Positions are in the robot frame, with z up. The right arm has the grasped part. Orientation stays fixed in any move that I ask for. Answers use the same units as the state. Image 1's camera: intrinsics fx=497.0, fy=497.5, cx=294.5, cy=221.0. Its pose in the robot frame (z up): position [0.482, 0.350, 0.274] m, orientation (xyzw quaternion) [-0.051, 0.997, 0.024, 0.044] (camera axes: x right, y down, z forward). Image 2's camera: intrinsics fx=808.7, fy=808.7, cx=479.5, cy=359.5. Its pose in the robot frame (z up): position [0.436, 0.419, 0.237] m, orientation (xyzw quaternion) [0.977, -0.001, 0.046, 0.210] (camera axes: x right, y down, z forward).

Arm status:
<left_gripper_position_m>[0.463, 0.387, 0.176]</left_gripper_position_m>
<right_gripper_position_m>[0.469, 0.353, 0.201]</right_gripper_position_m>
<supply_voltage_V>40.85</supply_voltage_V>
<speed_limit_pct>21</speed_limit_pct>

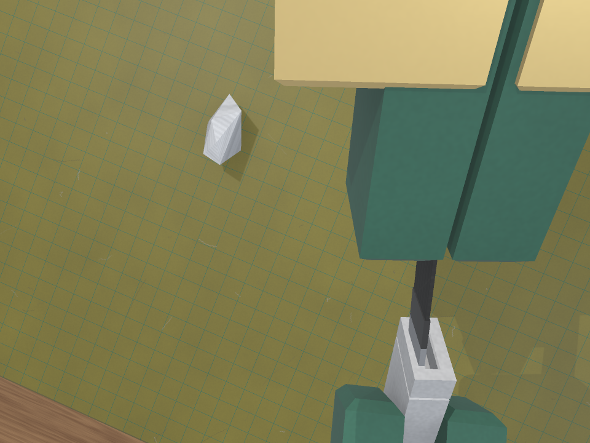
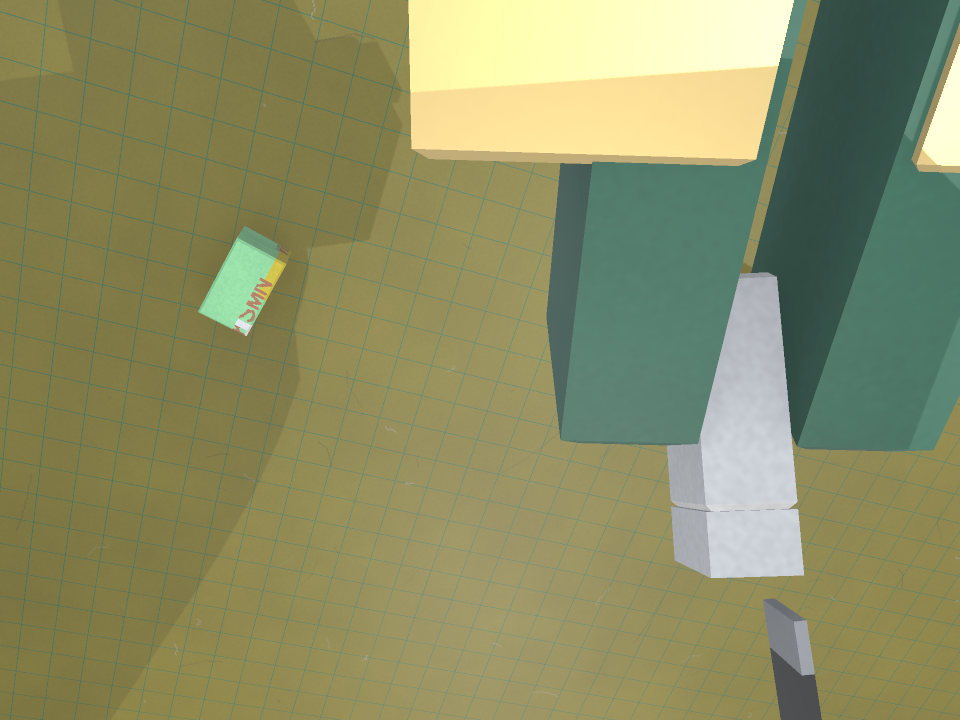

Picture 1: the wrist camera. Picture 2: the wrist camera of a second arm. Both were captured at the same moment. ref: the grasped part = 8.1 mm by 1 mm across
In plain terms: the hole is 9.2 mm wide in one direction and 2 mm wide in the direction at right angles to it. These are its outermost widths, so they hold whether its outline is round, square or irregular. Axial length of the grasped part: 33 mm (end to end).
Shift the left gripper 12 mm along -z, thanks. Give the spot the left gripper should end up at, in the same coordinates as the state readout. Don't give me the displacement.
[0.463, 0.387, 0.164]
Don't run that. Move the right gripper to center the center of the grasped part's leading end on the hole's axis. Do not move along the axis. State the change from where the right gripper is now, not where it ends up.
[-0.003, -0.002, -0.003]
